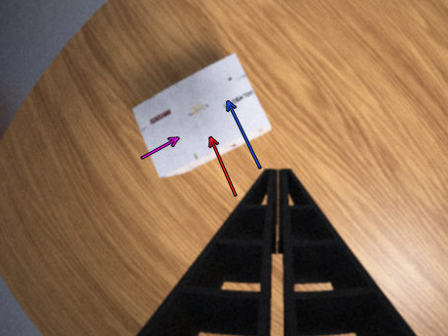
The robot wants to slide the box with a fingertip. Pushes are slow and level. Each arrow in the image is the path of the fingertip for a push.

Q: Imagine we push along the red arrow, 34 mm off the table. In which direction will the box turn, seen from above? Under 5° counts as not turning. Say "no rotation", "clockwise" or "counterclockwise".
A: no rotation

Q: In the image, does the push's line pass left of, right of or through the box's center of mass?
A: Through it

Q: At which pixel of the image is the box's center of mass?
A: (205, 119)

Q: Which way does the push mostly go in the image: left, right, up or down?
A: up

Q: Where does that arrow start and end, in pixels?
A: From (235, 195) to (210, 137)
